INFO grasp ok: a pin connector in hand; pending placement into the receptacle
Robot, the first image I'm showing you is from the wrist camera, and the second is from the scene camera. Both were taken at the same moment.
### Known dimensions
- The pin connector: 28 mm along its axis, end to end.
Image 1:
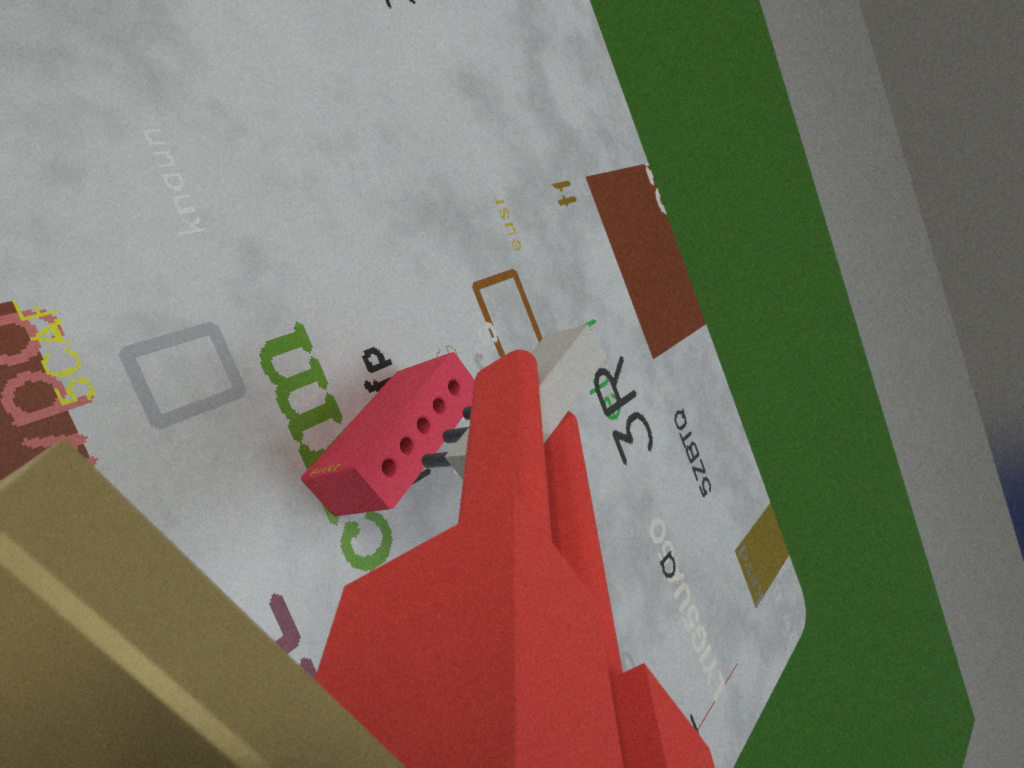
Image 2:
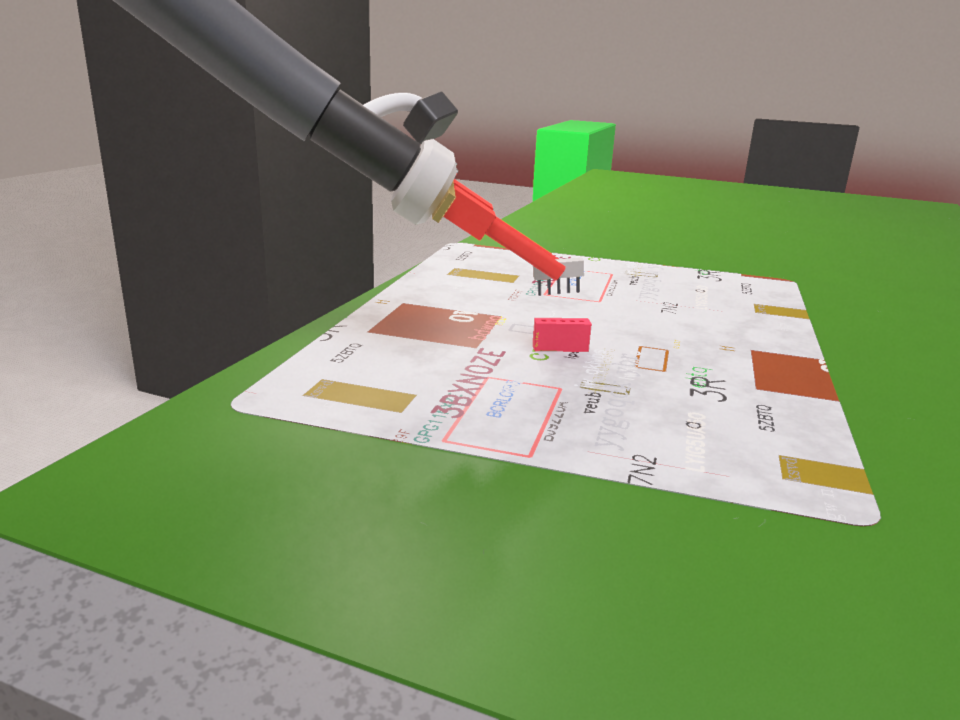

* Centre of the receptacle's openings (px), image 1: (424, 425)
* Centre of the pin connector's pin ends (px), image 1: (467, 413)
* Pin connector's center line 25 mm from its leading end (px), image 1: (542, 401)
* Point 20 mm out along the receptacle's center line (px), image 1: (476, 411)
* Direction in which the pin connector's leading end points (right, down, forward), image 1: [-0.67, 0.13, 0.73]
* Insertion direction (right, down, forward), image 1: [-0.71, 0.20, 0.67]
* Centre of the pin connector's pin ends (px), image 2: (558, 293)
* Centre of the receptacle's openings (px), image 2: (562, 320)
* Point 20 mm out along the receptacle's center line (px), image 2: (564, 298)
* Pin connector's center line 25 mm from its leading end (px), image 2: (558, 264)
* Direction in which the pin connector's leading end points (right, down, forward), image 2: [0.07, 0.91, 0.41]
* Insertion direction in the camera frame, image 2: [-0.04, 0.92, 0.39]
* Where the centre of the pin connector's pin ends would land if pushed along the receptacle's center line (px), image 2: (556, 319)
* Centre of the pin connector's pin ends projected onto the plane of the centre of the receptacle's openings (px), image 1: (407, 428)

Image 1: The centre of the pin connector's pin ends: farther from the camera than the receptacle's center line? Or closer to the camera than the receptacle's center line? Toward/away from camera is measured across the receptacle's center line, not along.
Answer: Closer

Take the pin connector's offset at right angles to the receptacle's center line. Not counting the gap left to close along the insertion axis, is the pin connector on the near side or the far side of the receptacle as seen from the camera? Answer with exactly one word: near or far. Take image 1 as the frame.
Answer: near

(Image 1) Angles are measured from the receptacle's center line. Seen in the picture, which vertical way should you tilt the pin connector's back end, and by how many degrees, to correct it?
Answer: Up, 4°

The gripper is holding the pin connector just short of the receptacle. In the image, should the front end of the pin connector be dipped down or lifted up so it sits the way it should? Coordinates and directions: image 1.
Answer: down

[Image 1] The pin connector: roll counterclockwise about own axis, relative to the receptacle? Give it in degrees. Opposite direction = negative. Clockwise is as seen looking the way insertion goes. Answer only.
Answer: 0

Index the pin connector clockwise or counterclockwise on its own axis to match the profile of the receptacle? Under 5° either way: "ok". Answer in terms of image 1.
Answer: ok

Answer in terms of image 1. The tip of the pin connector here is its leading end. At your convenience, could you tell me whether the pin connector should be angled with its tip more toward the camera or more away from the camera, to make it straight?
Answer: Toward

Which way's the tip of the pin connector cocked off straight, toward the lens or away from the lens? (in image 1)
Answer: Away

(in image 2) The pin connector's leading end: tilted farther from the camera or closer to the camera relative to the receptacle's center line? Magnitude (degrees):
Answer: Farther, 2°
